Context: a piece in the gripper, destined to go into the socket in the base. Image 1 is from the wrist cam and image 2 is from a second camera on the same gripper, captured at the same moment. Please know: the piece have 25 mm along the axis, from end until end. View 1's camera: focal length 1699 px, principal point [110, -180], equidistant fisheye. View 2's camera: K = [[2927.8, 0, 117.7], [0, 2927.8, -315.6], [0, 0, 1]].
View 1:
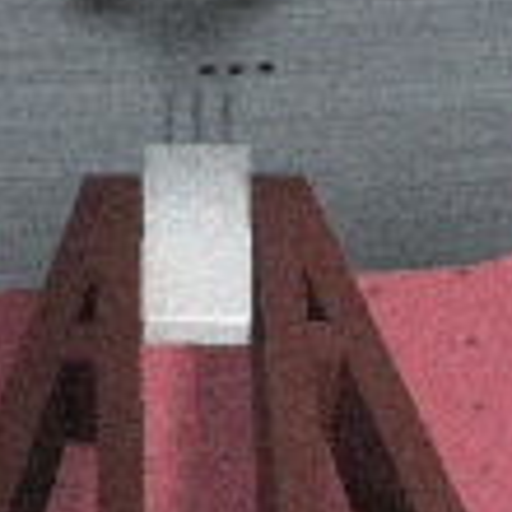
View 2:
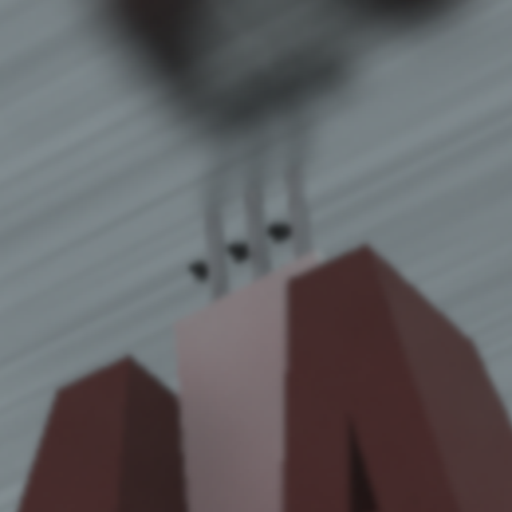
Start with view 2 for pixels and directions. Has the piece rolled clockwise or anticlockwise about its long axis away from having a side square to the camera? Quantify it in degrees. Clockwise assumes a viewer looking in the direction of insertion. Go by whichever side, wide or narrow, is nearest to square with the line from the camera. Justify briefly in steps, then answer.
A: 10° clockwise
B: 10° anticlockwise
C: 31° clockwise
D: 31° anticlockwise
Across its leading end, its midline runs from [205, 220] to [301, 169]
Square to the camera, that would run from [194, 201] to [311, 189]
So it's rolled about 31° anticlockwise
Answer: D
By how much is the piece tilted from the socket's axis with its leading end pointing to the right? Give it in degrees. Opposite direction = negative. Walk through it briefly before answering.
Leading end at [253, 195]
10 mm back along its center line: [270, 353]
If it were straight, that would be at [246, 346]
The difference has a component of 25.1 px to the right
At about 20.71 px/mm, that's 25.1 / 20.71 = 1.2 mm
Its tail end leans asin(1.2 / 10) = 7° that way, so its leading end points to the left
Answer: -7
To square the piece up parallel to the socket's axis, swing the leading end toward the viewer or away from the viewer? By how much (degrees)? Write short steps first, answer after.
Leading end at [253, 195]
10 mm back along its center line: [270, 353]
If it were straight, that would be at [246, 346]
The difference has a component of 6.7 px away from the viewer
At about 13.87 px/mm, that's 6.7 / 13.87 = 0.5 mm
Its tail end leans asin(0.5 / 10) = 3° that way, so its leading end points toward the viewer
Answer: Away, 3°
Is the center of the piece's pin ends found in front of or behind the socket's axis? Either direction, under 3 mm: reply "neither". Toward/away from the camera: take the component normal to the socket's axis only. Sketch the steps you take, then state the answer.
View 2: leading end at [253, 195], socket at [241, 252]
View 1: leading end at [197, 98], socket at [235, 70]
Let g be the gap along the axis, d the offset away from view 2's camera, and s the offset to the right in view 2
s ≈ 0.5 mm
In view 2 it looks -2.9 mm out along the axis: 0.73 g + 0.68 d = -2.9
In view 1 it looks 2.2 mm out along the axis: 0.8 g - 0.43 d - 0.42 s = 2.2
Solving: g = 0.5 mm, d = -4.8 mm
Answer: In front
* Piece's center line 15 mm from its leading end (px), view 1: [196, 231]
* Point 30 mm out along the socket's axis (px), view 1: [263, 378]
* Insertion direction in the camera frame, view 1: [-0.03, -0.70, 0.72]
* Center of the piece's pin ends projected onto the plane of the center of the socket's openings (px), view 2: [253, 189]
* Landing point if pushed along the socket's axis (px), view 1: [196, 95]
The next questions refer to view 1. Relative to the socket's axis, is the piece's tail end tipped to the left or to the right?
Left
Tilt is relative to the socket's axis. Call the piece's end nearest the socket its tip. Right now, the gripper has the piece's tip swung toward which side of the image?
Right
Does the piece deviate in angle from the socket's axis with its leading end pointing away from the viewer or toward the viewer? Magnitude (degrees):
Away, 7°
